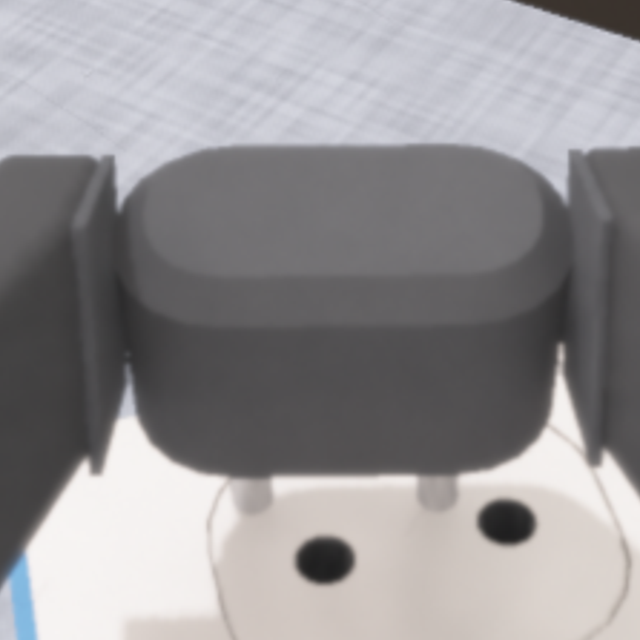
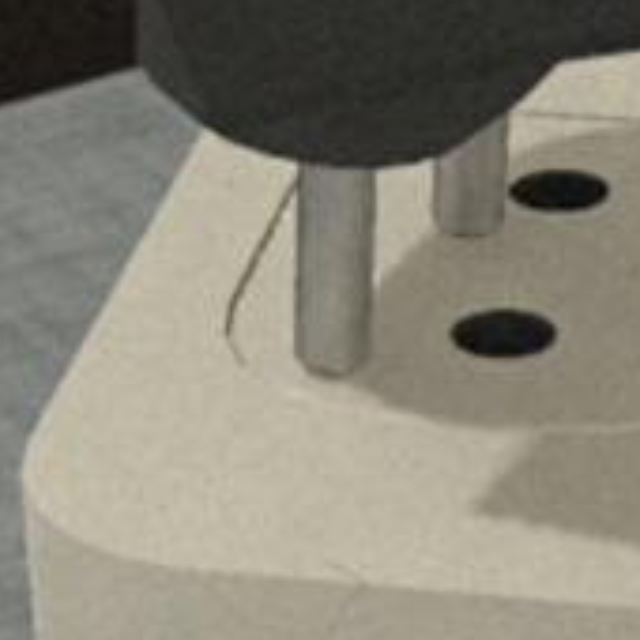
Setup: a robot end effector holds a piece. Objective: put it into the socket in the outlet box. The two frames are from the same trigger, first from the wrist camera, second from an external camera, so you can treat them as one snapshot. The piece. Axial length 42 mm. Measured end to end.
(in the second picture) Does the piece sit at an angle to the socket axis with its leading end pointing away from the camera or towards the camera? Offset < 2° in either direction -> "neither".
neither
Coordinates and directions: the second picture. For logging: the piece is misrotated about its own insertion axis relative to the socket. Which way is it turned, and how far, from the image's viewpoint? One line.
clockwise 13 degrees
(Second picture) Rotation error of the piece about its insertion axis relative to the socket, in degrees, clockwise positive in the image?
+13
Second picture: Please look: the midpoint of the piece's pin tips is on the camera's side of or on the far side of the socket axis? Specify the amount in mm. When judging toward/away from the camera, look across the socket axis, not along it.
4.4 mm to the camera's side
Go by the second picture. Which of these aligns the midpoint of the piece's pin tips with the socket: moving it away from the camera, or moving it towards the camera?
away
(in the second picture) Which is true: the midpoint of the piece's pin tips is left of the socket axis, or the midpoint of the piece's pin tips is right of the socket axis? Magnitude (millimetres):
7.7 mm left
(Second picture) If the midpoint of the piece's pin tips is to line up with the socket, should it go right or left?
right
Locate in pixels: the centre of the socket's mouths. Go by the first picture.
(416, 540)
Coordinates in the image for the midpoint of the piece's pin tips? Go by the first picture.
(344, 498)
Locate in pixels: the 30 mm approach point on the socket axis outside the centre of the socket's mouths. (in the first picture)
(422, 330)
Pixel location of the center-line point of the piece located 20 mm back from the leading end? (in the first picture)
(344, 374)
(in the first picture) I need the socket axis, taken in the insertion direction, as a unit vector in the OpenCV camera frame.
[0.00, 0.75, 0.66]
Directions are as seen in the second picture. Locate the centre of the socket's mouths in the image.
(532, 260)
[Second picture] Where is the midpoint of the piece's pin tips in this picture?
(401, 291)
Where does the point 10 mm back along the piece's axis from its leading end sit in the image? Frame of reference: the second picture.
(408, 131)
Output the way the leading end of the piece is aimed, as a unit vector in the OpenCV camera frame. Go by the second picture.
[-0.04, 0.76, 0.65]
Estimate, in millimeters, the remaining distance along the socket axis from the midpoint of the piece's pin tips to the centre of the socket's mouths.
0.3 mm
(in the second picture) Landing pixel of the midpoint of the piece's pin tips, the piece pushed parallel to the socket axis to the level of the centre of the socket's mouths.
(401, 296)
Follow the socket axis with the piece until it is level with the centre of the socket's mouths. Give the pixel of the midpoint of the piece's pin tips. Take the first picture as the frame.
(344, 500)
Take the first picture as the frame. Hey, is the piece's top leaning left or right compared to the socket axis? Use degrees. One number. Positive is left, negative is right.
-1
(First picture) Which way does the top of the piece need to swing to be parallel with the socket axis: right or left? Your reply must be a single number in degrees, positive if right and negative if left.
-1
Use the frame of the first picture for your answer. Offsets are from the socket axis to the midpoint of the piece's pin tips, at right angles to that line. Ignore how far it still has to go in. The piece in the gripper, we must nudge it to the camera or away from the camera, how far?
To the camera, 5.0 mm.
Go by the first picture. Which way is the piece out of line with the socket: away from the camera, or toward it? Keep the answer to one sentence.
It is out of line away from the camera.
